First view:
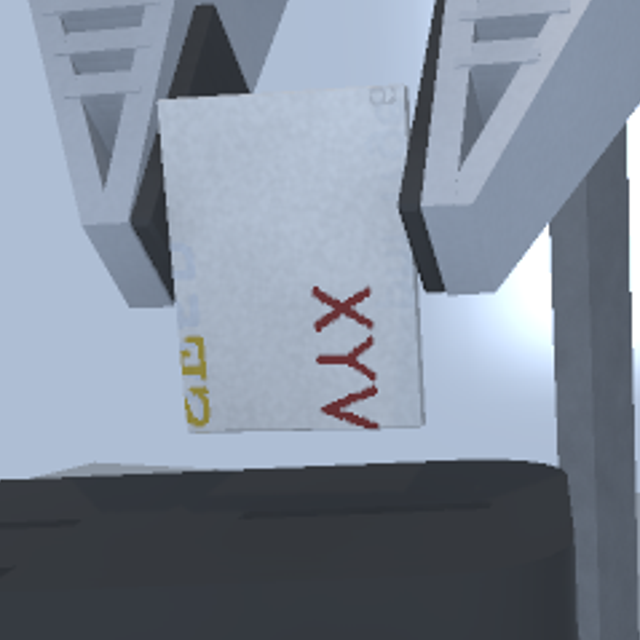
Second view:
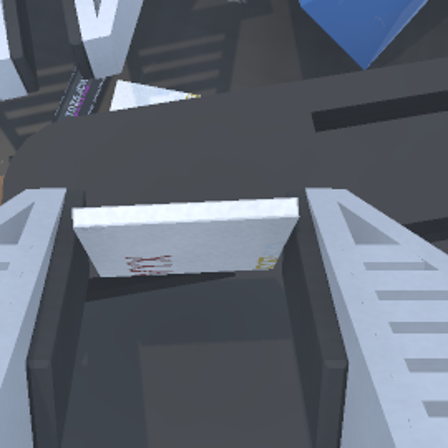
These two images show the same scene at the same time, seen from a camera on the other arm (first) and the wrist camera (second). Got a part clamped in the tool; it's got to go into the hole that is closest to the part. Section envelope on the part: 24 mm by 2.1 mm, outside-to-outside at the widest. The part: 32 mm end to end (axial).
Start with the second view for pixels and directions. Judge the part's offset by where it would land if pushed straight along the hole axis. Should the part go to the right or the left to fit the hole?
It should go to the left.
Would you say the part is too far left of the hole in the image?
No
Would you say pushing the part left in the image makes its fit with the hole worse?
No
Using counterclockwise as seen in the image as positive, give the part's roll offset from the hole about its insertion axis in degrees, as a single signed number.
-7
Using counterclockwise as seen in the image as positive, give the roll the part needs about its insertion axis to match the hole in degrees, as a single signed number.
7
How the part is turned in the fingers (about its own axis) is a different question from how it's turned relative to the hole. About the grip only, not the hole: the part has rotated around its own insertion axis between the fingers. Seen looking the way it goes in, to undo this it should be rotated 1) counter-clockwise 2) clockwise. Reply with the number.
2
